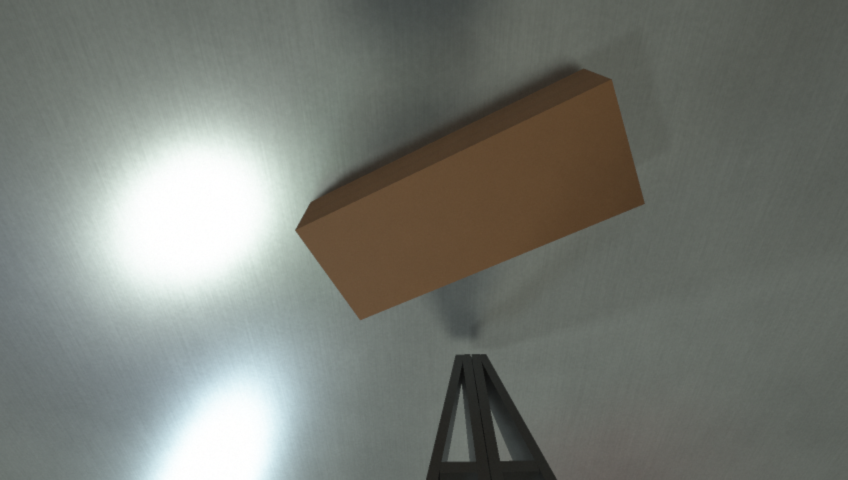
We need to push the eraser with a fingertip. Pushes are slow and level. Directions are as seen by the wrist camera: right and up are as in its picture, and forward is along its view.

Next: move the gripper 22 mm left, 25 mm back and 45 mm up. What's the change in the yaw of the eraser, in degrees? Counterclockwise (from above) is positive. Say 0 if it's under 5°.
-58

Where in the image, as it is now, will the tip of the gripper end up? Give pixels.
(351, 129)

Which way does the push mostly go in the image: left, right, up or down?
up

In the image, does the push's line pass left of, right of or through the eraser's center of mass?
Left of it
